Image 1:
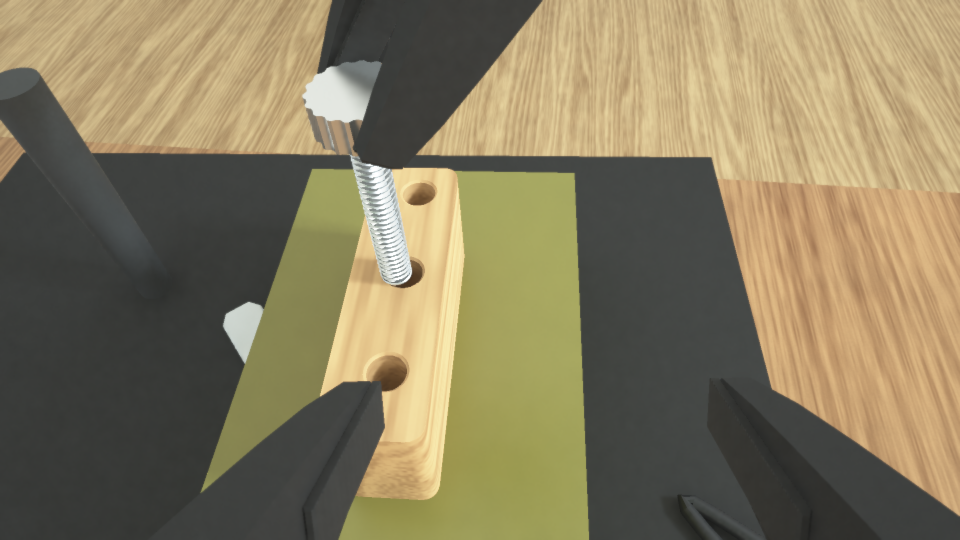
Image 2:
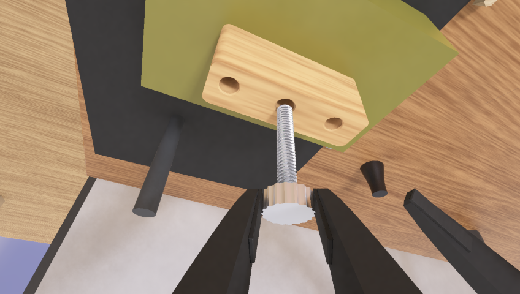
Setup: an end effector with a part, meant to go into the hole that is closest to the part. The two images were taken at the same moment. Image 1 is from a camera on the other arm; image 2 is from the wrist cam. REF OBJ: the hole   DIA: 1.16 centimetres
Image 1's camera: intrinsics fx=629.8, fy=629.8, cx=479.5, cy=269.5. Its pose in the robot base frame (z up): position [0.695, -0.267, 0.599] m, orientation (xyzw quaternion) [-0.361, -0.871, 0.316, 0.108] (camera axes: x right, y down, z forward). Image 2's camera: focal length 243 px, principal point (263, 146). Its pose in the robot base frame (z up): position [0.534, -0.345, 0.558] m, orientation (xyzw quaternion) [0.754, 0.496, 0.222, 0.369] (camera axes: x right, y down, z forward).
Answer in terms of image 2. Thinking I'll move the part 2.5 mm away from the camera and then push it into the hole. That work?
No. That move goes the wrong way. Move the part 2.5 mm toward the camera. Then push it straight in.
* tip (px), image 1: (396, 273)
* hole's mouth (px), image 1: (404, 271)
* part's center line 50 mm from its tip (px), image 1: (368, 151)
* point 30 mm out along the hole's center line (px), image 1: (389, 204)
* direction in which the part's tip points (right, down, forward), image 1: [0.04, 0.63, 0.78]
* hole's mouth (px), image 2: (284, 106)
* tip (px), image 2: (284, 110)
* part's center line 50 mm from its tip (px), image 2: (286, 179)
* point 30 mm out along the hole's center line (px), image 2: (286, 144)
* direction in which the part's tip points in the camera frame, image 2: [0.03, -0.78, 0.63]
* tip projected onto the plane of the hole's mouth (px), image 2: (284, 109)
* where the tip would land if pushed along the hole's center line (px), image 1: (396, 274)
